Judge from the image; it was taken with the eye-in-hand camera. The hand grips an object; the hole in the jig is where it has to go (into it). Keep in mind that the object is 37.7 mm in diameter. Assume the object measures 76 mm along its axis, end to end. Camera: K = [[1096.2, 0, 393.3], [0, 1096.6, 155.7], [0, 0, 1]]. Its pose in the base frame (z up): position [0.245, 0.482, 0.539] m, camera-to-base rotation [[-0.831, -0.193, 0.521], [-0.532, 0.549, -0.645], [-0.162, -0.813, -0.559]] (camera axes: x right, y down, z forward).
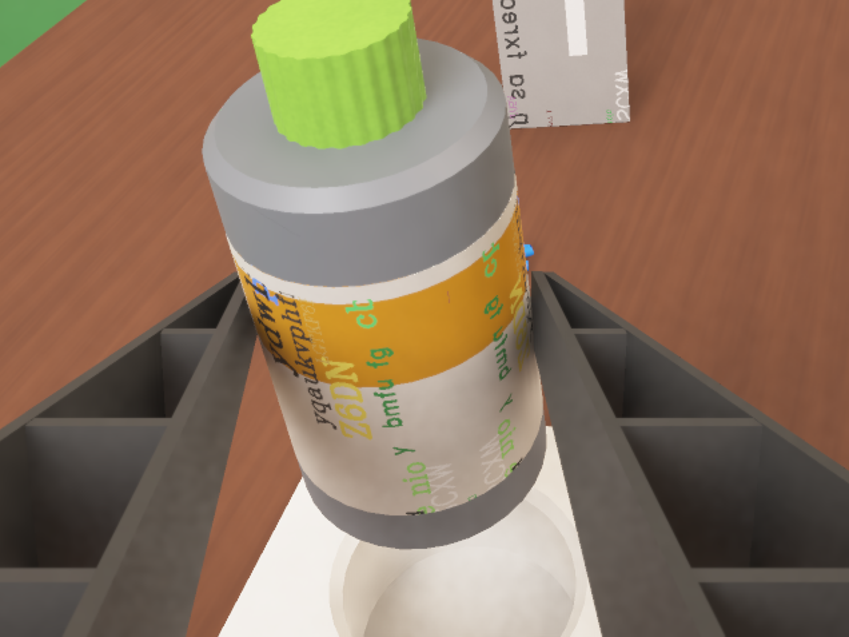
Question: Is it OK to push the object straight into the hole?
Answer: Yes. It's lined up and straight, so guide it straight in.
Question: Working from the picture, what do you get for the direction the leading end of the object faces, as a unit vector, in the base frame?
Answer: [0.00, 0.00, -1.00]
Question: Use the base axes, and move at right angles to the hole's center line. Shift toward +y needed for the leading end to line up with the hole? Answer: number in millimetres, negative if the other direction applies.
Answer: -0.3
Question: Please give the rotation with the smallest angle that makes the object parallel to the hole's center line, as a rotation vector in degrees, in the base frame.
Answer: [0, 0, 0]
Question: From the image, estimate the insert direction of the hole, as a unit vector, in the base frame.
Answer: [0.00, 0.00, -1.00]
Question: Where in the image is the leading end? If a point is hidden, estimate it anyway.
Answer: (424, 451)
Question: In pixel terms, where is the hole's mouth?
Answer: (456, 574)
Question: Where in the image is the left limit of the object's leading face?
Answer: (318, 475)
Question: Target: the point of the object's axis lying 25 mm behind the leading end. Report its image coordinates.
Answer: (399, 334)
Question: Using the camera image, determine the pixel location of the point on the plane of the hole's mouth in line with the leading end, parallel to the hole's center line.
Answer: (451, 573)
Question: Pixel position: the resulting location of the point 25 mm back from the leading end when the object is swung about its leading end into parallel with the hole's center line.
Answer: (399, 334)
